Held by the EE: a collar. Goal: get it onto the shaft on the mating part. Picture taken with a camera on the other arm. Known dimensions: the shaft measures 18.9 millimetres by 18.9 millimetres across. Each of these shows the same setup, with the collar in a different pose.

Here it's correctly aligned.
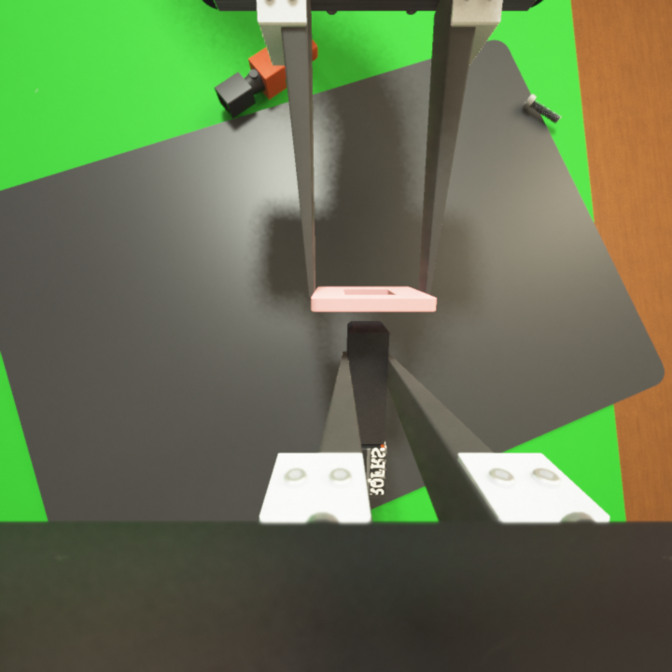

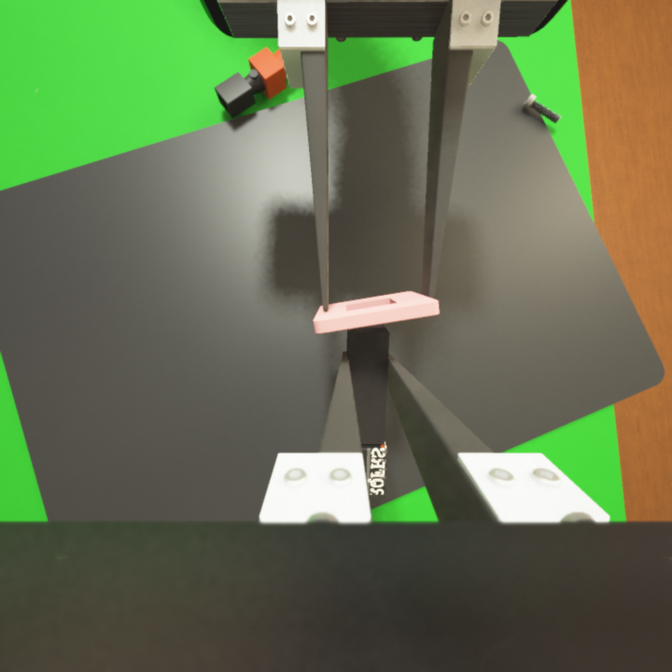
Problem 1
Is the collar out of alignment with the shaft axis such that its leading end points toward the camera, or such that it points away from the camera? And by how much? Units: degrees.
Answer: Toward, 1°
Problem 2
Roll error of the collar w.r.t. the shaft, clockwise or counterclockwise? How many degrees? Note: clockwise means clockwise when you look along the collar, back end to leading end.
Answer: Clockwise, 1°
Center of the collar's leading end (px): [371, 314]

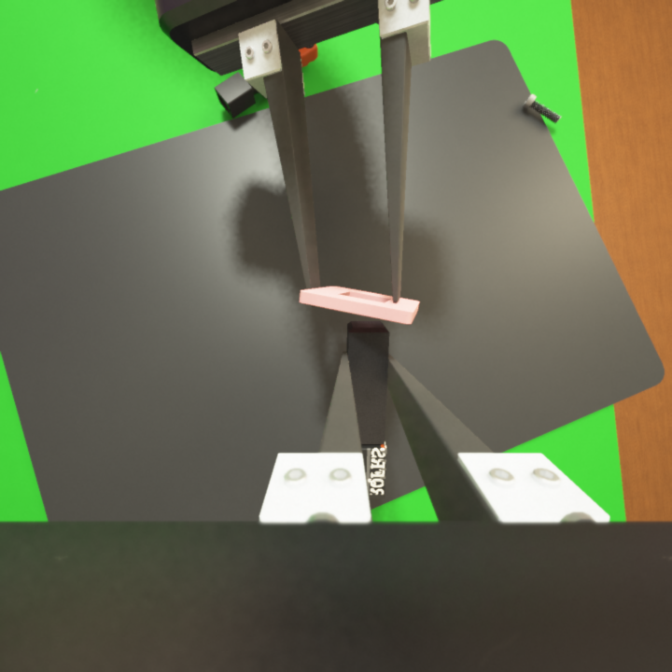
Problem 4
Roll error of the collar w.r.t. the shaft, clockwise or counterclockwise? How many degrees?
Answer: Clockwise, 18°
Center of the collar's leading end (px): [364, 307]

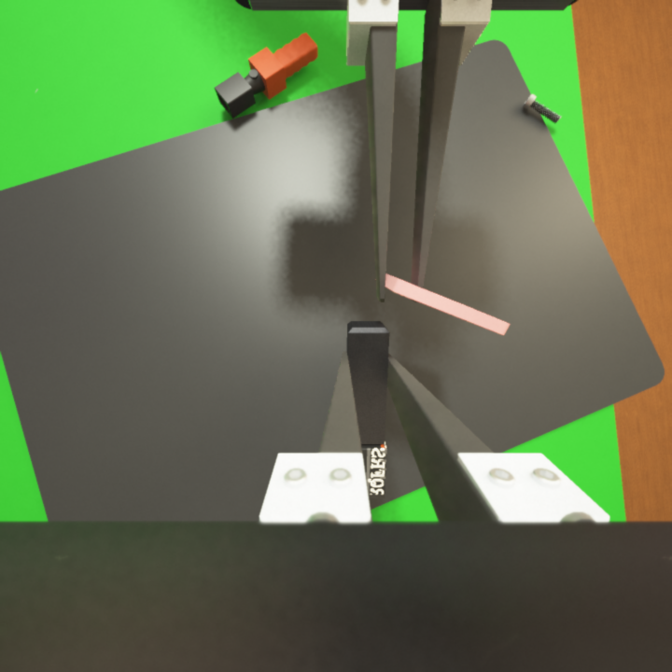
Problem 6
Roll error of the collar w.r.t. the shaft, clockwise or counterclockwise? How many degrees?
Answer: Counterclockwise, 1°
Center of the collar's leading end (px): [430, 304]

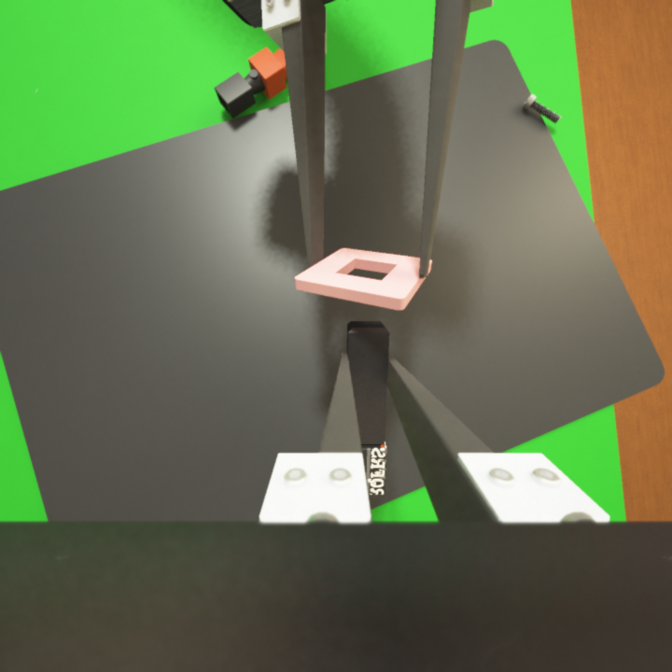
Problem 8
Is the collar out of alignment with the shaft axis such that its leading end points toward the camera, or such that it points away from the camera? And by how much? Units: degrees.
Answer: Away, 18°
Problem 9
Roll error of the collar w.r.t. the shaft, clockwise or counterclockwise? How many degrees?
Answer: Clockwise, 27°
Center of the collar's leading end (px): [366, 279]

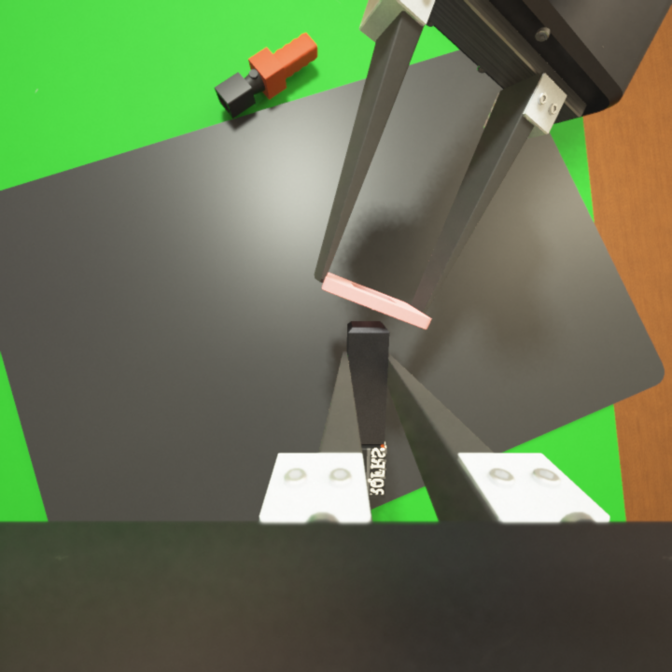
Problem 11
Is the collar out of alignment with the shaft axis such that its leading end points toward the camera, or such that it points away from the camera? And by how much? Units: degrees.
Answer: Toward, 2°
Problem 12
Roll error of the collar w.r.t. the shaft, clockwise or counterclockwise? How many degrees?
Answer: Counterclockwise, 1°
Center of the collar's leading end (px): [368, 302]

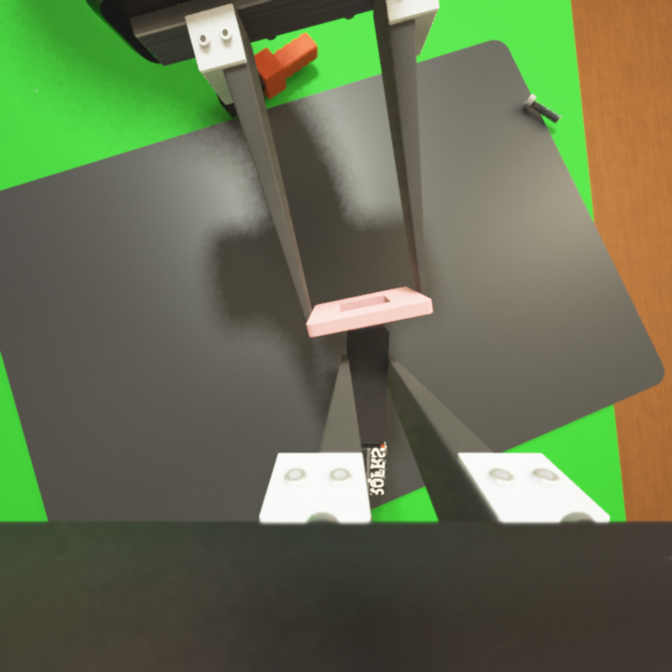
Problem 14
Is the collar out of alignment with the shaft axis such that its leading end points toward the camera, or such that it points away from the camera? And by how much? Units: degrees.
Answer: Away, 2°
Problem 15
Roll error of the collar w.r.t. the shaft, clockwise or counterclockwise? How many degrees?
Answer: Clockwise, 1°
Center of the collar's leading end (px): [365, 313]

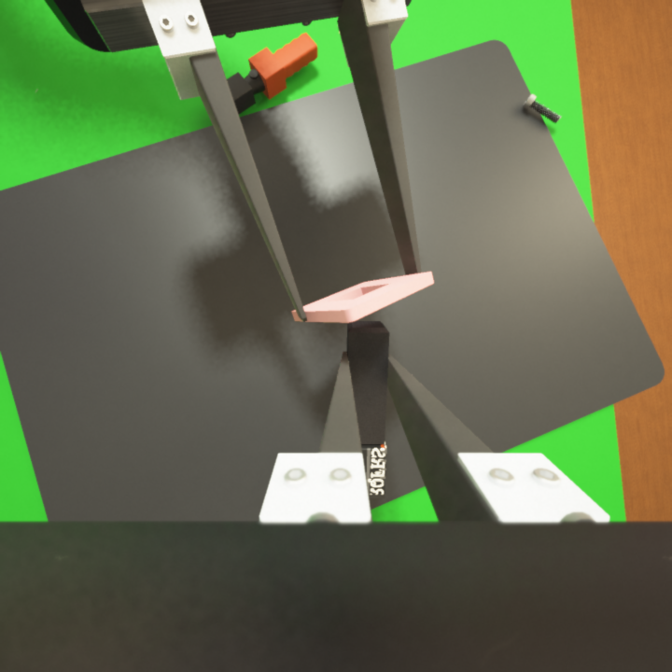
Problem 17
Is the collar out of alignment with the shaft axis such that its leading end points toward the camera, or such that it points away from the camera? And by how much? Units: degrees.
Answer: Away, 2°
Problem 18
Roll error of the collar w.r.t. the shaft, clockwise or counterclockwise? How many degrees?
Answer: Counterclockwise, 34°
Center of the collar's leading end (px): [360, 303]
